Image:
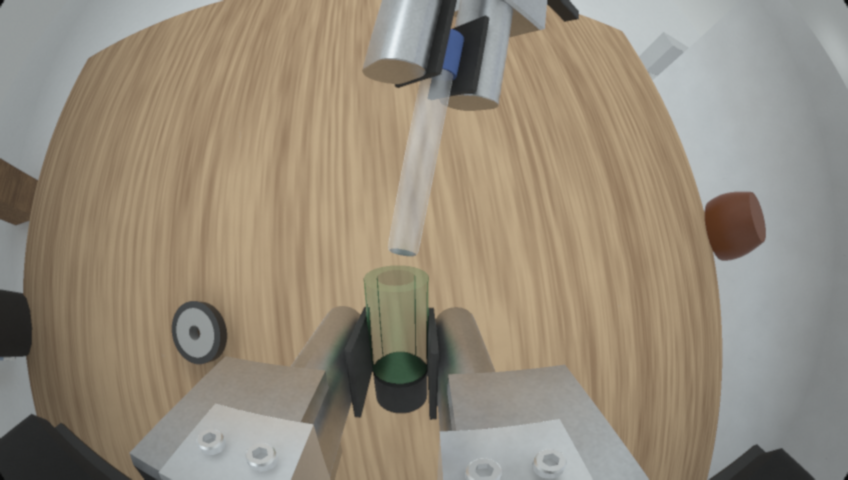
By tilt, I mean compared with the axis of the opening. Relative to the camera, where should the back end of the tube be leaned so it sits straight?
Toward the camera

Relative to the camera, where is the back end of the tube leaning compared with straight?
Away from the camera

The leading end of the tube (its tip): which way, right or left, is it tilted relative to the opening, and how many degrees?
Left, 11°

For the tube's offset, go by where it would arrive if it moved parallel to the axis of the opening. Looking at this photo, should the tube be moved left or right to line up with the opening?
It should be moved left.

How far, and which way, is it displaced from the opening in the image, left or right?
1.8 mm right

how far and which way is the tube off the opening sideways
1.8 mm right

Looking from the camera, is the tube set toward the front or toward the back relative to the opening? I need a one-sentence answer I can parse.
It is set toward the back.

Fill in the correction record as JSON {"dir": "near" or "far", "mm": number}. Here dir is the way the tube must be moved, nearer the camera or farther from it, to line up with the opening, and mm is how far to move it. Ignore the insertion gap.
{"dir": "near", "mm": 7.5}
